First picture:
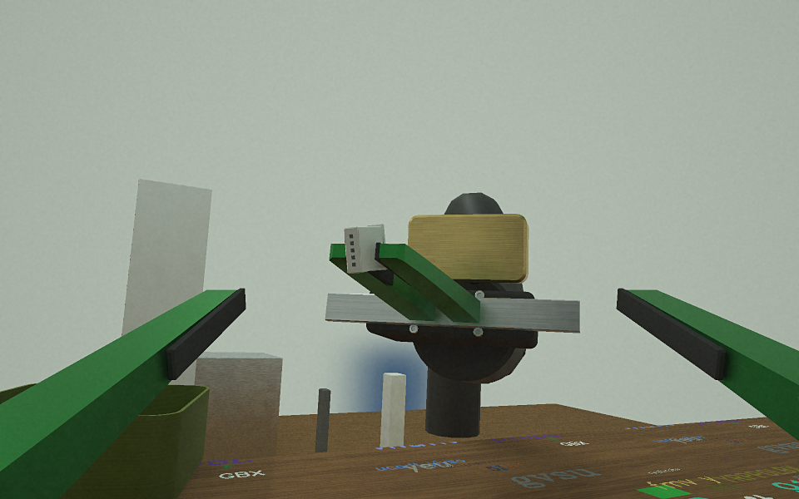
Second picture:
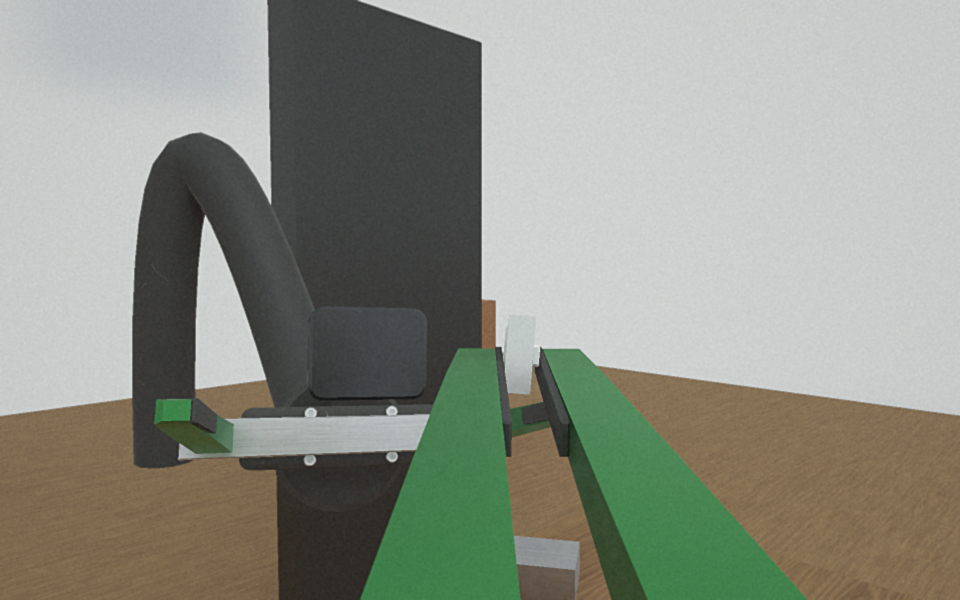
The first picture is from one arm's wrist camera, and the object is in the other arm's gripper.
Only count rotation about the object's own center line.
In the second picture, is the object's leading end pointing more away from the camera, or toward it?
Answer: Away

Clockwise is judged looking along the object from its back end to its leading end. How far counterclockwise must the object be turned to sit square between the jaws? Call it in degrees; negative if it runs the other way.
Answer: +5

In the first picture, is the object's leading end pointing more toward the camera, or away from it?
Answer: Toward

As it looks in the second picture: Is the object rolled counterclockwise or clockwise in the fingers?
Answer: Clockwise

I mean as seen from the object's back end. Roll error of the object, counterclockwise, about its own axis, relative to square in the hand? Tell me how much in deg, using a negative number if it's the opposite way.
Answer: -5
